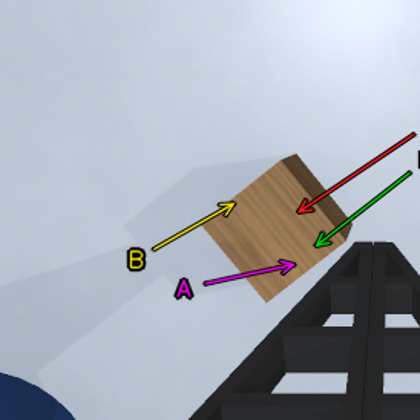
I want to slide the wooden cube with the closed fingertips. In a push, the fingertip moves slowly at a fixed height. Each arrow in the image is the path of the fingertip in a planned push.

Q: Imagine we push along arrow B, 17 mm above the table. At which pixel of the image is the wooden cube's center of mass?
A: (282, 223)

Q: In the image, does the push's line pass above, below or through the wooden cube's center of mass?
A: Above it

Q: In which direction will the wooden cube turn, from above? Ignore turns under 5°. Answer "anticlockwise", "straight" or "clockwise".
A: clockwise
